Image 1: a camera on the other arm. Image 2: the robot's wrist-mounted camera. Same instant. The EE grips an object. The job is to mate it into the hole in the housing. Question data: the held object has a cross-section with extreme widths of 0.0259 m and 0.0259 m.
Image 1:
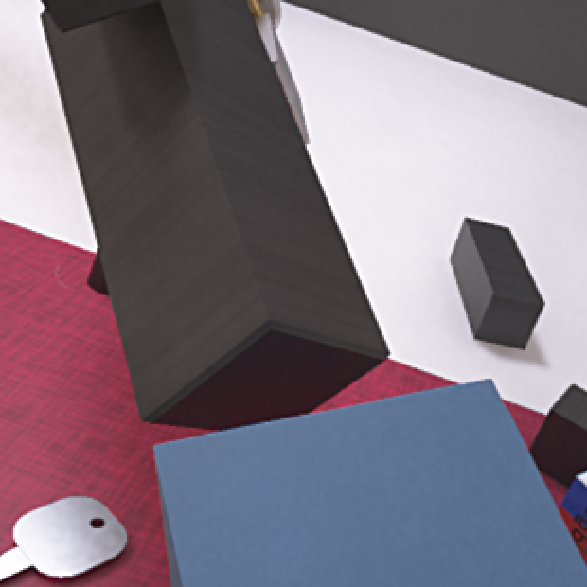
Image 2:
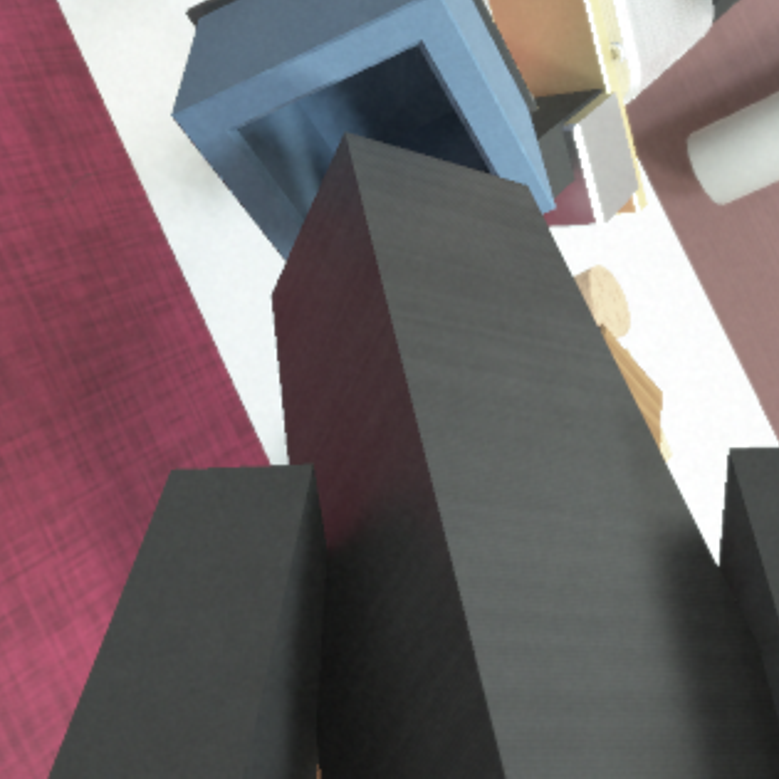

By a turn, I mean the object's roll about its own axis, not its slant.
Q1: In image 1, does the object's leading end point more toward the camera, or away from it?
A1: Toward
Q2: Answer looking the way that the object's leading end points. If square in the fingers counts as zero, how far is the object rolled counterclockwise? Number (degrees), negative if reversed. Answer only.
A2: -29
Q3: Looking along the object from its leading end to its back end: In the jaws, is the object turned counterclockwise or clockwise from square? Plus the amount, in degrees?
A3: 29° counterclockwise
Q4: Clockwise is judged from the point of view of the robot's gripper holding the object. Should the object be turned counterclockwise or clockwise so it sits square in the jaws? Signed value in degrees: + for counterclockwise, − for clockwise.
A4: +29
